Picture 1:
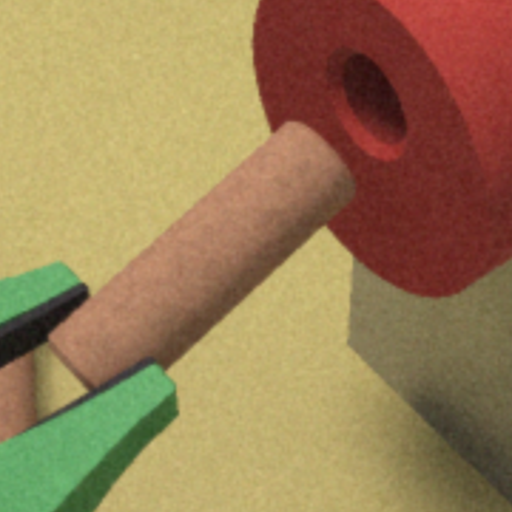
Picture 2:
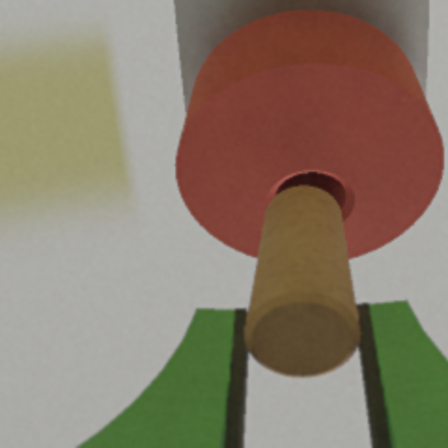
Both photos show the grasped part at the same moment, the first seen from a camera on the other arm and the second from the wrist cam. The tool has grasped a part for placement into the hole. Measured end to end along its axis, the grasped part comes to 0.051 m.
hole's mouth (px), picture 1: (365, 104)
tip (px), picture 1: (325, 155)
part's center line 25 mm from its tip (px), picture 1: (208, 261)
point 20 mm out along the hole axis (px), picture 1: (265, 158)
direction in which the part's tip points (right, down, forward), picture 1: [0.71, -0.67, 0.21]
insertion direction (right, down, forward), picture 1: [0.74, -0.46, 0.49]
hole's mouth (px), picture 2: (310, 203)
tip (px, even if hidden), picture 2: (303, 217)
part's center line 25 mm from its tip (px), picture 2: (303, 266)
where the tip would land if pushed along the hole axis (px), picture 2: (301, 190)
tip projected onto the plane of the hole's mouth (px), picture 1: (372, 129)
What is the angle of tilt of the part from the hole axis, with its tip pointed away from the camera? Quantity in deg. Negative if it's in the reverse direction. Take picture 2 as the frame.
20.2
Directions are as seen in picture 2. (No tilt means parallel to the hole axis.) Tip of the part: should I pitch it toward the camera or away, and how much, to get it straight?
Toward, 20.2°
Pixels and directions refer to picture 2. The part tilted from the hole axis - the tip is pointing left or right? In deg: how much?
0.9 degrees right
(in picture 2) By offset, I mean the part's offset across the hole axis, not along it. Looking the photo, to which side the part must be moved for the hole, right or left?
Right
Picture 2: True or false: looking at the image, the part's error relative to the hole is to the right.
False
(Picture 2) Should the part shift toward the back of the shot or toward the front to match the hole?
Toward the back
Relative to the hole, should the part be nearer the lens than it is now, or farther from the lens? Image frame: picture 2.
Farther
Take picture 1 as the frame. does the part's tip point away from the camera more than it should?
no
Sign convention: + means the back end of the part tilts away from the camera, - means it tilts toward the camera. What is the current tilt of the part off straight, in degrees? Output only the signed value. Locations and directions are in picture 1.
+15.4
